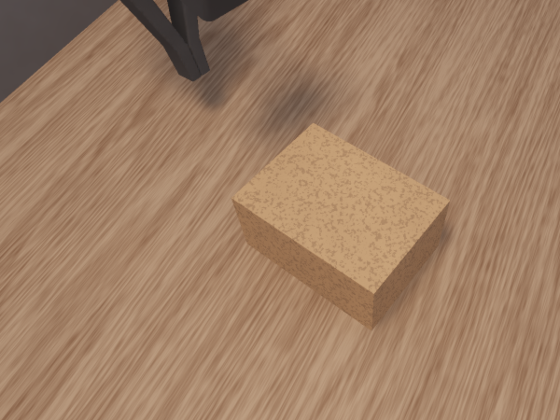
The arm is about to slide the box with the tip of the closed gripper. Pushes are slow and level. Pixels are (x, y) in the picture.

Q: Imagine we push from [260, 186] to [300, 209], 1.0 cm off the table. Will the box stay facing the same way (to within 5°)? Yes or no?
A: Yes
